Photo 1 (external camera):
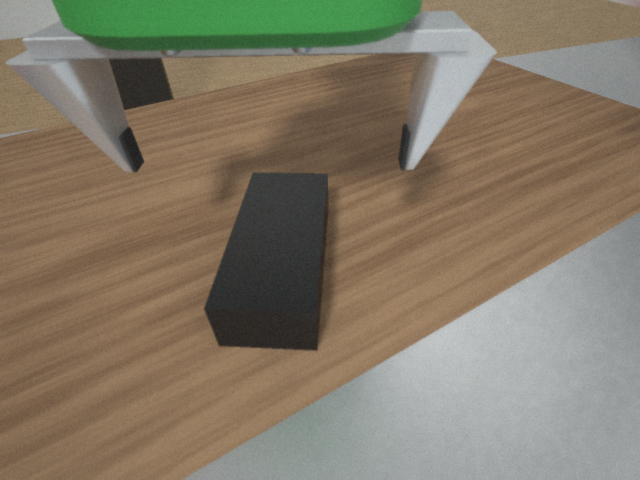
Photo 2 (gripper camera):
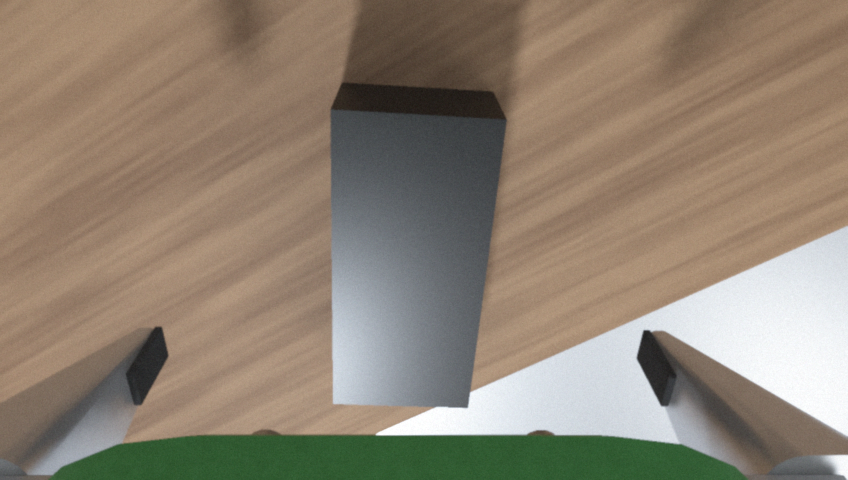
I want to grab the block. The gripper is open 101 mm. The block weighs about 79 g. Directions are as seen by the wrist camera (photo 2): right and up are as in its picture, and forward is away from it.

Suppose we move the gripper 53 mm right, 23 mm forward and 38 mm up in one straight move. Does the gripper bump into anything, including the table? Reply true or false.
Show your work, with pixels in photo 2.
Path of the gripper's tip: (405, 342) to (619, 177)
Height above the table: 55 mm to 18 mm
After 56 mm, a finger hits the block at (372, 216).
Answer: true

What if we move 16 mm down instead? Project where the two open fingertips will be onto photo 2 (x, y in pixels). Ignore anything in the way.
(166, 415) and (639, 416)

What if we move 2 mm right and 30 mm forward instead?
(222, 321) and (605, 324)

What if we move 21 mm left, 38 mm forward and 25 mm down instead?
(150, 407) and (516, 408)

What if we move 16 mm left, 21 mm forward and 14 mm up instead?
(138, 270) and (544, 273)
